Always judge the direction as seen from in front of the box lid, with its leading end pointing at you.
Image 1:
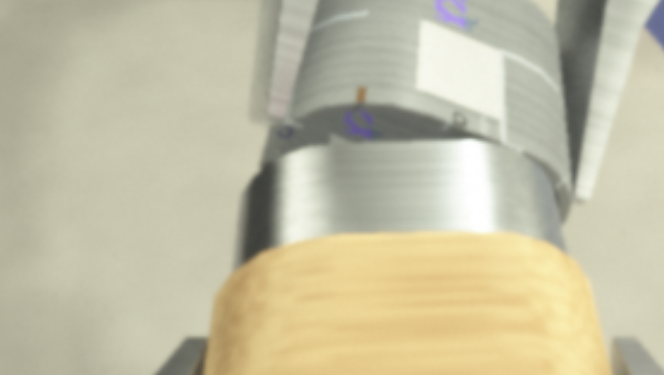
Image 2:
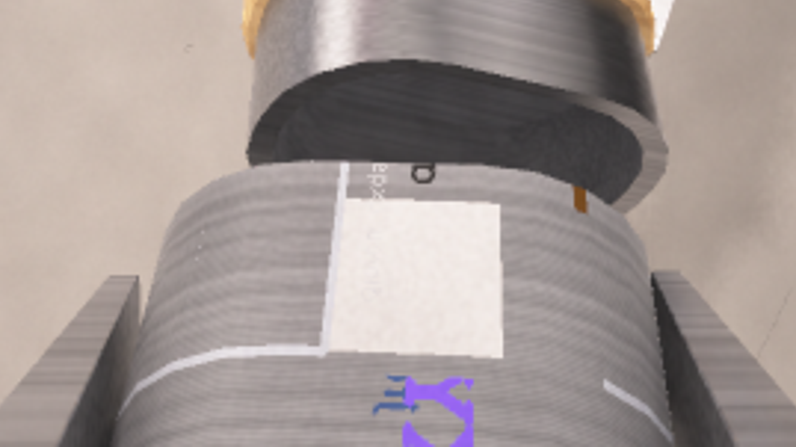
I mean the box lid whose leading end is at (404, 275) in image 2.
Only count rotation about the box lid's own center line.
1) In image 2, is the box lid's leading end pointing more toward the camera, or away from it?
away

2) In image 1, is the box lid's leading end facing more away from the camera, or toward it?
toward

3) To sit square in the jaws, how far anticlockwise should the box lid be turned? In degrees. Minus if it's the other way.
3
